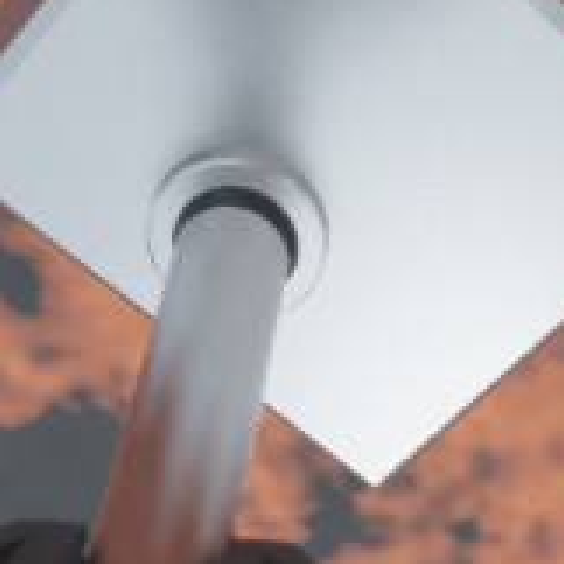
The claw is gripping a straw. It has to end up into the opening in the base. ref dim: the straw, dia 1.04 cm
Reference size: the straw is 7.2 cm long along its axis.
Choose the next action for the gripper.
It's lined up and straight, so guide it straight in.
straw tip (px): (231,259)
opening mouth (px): (235,244)
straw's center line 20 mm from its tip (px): (202,379)
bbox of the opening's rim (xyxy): [171, 186, 299, 300]
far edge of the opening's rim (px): (222,298)
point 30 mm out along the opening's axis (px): (191,430)
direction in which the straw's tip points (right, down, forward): [0.06, -0.67, 0.74]
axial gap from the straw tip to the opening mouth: 0.22 cm
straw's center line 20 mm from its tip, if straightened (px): (202,379)
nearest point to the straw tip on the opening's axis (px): (232,256)
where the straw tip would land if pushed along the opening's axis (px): (234,246)
